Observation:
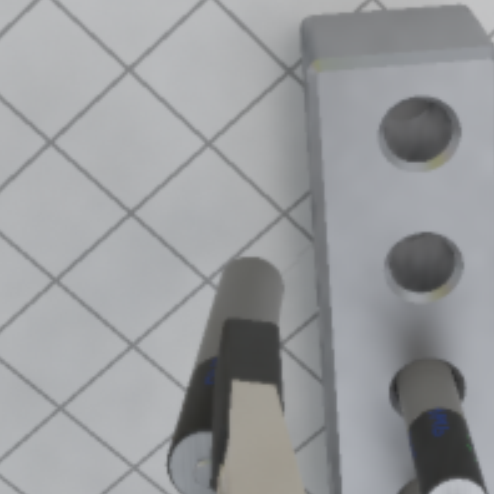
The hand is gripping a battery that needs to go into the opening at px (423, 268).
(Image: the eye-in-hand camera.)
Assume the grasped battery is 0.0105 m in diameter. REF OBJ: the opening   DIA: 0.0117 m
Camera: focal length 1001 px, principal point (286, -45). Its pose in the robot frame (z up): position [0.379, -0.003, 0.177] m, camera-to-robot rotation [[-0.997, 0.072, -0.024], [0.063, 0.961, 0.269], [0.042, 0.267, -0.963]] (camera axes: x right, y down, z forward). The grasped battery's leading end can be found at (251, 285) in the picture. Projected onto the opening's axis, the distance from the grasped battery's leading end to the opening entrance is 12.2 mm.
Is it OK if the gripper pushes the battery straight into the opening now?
Not yet. Tilt the battery's rear end 6 degrees right and 7 degrees farther from the camera, pivoting on its tip. Shift the battery 28.9 mm right and 10.1 mm farther from the camera. Then push it straight in.
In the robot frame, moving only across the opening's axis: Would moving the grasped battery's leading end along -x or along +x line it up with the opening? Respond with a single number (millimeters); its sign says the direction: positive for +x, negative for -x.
-29.7
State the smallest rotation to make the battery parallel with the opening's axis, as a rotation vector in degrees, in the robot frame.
[-6, -6, 0]
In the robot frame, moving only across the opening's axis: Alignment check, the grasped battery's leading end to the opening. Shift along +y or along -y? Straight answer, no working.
+y
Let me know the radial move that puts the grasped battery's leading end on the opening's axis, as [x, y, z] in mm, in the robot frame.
[-29.7, 7.4, 0.0]
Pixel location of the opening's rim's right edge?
(456, 262)
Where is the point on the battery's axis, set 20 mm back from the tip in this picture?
(235, 355)
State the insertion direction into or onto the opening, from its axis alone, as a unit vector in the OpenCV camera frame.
[-0.04, -0.27, 0.96]
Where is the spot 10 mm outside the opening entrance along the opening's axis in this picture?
(434, 302)
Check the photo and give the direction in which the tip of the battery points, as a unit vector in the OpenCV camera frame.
[0.08, -0.16, 0.98]
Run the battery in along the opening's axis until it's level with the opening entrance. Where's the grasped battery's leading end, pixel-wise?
(251, 244)
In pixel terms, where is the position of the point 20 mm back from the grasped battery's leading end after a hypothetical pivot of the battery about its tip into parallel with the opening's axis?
(253, 368)
